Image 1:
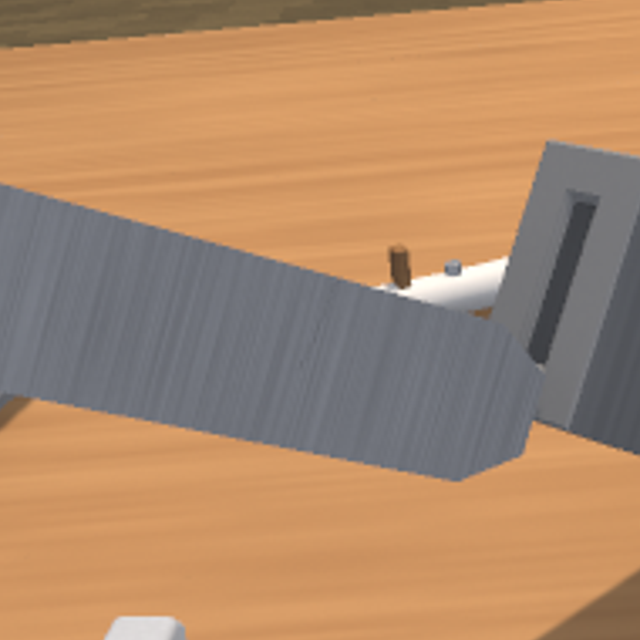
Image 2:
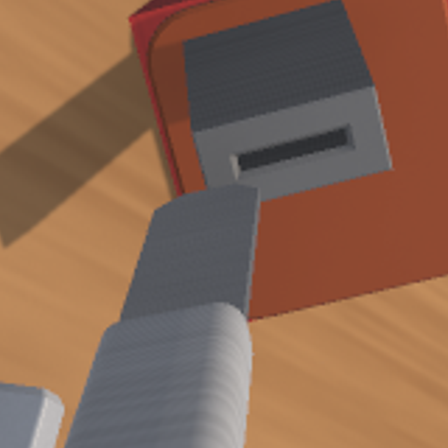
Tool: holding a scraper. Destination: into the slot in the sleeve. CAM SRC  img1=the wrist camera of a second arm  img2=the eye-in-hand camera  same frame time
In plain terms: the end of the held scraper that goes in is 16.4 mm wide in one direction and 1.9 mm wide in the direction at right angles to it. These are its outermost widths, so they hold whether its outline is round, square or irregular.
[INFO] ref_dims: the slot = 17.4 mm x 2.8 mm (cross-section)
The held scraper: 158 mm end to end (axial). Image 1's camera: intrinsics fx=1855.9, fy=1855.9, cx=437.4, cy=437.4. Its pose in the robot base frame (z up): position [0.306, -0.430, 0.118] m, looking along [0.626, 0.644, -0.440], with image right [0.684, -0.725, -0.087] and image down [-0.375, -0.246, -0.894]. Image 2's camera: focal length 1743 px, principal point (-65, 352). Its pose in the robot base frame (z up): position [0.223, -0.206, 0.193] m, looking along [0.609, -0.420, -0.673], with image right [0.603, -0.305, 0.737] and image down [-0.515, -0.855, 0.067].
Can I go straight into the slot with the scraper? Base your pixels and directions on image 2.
No. Swing the scraper's tail end 4° right and 9° away from the camera, pivoting on its leading end. Shift the scraper 14 mm right and 4 mm towards the camera. Then slide it straight in.
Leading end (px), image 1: (531, 414)
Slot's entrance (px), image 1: (555, 280)
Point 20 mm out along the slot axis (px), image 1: (435, 229)
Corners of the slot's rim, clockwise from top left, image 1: (570, 198), (591, 203), (539, 363), (519, 357)
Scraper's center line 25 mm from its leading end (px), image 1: (341, 369)
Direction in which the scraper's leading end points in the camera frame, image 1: [0.74, 0.16, 0.65]
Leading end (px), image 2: (209, 191)
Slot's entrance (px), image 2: (292, 152)
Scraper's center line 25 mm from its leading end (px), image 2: (200, 234)
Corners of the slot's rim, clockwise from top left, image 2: (236, 158), (345, 130), (349, 146), (240, 174)
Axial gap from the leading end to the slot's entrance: 1 mm
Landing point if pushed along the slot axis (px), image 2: (209, 190)
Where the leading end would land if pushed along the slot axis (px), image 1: (534, 415)
